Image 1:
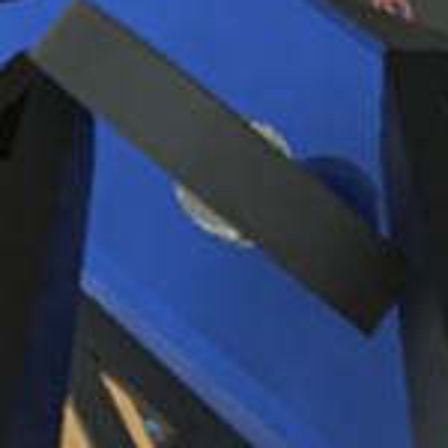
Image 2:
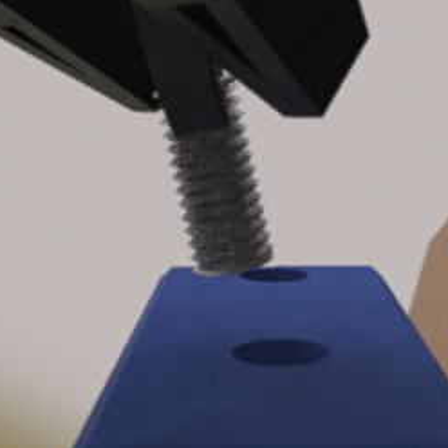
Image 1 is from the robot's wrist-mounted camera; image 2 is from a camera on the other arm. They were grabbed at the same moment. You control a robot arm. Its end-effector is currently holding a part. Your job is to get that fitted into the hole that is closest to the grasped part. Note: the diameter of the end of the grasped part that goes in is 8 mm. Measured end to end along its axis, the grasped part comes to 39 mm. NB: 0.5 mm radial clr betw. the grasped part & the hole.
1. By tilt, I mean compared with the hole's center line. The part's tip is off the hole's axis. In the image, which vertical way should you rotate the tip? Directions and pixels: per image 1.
Down
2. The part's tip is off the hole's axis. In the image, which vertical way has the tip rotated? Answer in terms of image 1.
Up
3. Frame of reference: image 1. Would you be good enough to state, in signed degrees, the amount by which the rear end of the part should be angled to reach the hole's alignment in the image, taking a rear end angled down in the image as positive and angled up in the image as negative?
-10.6°
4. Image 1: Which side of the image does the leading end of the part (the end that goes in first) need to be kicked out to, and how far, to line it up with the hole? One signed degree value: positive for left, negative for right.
4.9°
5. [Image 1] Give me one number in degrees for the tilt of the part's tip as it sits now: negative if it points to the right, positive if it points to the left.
-4.9°
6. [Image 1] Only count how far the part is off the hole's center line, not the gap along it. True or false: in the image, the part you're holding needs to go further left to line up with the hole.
False
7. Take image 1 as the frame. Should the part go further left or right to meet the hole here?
right
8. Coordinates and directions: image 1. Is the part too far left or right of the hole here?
left
